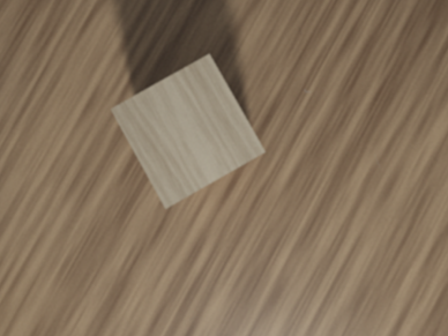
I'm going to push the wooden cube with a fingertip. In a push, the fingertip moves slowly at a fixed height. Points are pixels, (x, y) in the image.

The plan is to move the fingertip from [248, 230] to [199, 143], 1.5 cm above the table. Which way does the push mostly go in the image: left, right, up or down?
up

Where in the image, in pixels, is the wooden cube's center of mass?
[192, 131]

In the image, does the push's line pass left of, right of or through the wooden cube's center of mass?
Through it

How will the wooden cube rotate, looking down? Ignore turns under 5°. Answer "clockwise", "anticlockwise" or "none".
none
